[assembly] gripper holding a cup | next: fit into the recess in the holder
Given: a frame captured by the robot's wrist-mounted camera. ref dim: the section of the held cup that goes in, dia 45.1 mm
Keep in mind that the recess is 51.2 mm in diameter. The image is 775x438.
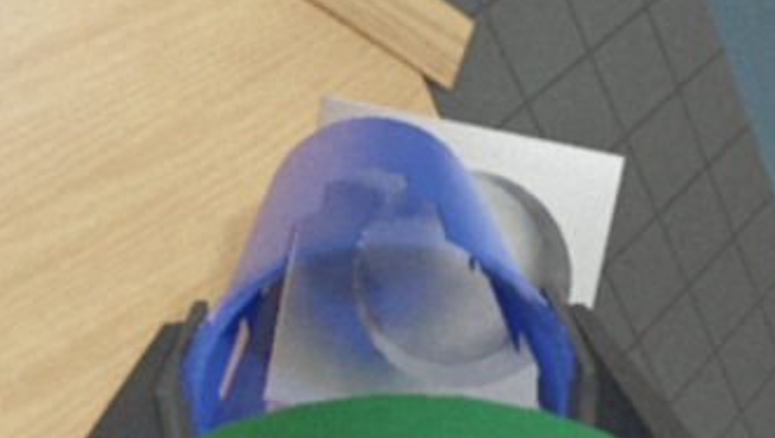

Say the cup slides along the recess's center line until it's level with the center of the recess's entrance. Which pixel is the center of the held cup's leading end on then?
[372, 223]
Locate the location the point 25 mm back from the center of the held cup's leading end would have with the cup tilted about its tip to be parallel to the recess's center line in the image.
[371, 226]
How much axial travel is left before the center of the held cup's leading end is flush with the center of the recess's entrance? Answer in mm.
Unclear when looking along the axis: probably 16 to 36 mm. A side view would help.
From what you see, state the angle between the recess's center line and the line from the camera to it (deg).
7
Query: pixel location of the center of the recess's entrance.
[463, 279]
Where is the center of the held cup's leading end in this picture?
[372, 225]
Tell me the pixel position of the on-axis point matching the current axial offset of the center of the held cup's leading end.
[473, 287]
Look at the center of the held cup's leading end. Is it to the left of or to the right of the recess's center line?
Left
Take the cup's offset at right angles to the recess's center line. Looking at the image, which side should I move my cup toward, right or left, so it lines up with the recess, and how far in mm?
Right, 21.1 mm
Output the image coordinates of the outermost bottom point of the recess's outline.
[462, 387]
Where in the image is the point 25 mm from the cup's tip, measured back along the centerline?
[374, 271]
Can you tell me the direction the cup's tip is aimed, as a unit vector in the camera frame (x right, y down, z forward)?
[-0.05, -0.40, 0.91]
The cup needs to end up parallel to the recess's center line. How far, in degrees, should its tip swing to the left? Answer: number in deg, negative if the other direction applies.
-1
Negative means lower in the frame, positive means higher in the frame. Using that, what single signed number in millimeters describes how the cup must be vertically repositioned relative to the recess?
-13.0 mm
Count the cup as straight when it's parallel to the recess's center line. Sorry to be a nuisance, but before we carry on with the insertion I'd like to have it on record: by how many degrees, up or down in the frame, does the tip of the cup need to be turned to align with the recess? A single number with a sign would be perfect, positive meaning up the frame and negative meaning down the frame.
-18°
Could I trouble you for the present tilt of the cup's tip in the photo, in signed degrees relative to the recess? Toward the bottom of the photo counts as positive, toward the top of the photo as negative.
-18°
